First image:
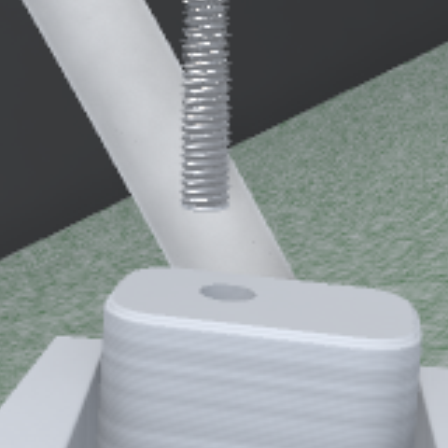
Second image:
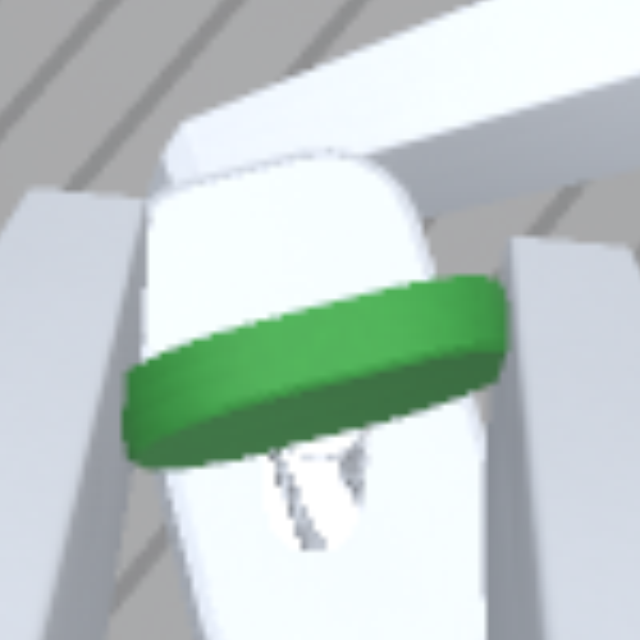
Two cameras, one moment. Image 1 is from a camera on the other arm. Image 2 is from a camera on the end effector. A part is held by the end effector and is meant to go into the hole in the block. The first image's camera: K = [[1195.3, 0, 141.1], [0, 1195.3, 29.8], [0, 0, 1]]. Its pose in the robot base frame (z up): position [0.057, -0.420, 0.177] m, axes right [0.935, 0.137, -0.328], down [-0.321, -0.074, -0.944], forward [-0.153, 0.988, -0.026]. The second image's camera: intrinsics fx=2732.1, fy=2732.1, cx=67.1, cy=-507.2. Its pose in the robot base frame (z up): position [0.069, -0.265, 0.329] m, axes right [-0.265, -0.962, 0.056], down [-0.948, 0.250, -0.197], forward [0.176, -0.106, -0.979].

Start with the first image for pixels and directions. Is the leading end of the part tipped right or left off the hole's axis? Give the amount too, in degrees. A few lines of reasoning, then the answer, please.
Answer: Leading end at x=205, y=207
20 mm back along its center line: x=205, y=37
If it were straight, that would be at x=215, y=38
The difference has a component of 9.8 px left
At about 8.57 px/mm, that's 9.8 / 8.57 = 1.1 mm
Its tail end leans asin(1.1 / 20) = 3° that way, so its leading end points right
So: right, 3 deg
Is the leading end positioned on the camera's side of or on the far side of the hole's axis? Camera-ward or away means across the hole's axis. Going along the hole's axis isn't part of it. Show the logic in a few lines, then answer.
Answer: The first image: leading end at x=205, y=207, hole at x=227, y=292
The second image: leading end at x=312, y=503, hole at x=313, y=480
Let g be the gap along the axis, d the offset away from the first image's camera, and s the offset to the right in the first image
s ≈ -3.3 mm
In the first image it looks 9.6 mm out along the axis: 0.96 g + 0.28 d = 9.6
In the second image it looks 0.1 mm across the axis (right is positive): -0.9 d - 0.44 s = 0.1
Solving: g = 9.6 mm, d = 1.5 mm
So: far side
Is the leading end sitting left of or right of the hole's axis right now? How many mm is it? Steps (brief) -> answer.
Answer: Leading end at x=205, y=207, hole at x=227, y=292
Gap along the axis ≈ 9.6 mm
Pushed straight in, it lands at x=200, y=286
Its miss has a component of 27.7 px left
Scale that way ≈ 8.52 px/mm
Offset = 27.7 / 8.52 = 3.3 mm
So: left, 3.3 mm
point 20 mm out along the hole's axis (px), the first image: x=238, y=123
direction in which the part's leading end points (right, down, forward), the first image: [0.00, 1.00, 0.04]
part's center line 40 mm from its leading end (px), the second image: x=318, y=369
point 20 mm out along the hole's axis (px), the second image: x=319, y=399
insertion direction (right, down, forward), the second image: [0.06, 0.54, 0.84]
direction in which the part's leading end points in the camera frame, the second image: [0.07, 0.49, 0.87]
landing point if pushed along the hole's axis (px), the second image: x=310, y=537
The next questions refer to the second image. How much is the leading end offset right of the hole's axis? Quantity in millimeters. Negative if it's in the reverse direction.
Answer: -0.4
